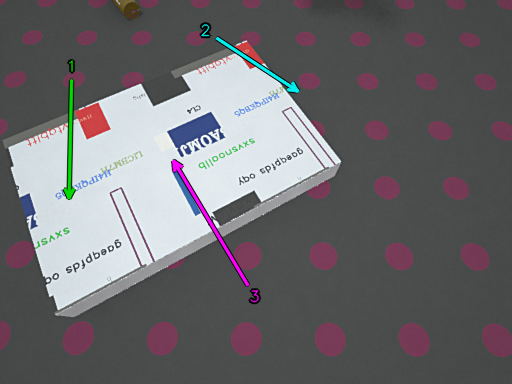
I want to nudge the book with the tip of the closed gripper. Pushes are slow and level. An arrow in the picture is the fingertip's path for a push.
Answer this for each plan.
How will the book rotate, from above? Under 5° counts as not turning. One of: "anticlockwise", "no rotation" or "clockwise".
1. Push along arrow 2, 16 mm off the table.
clockwise
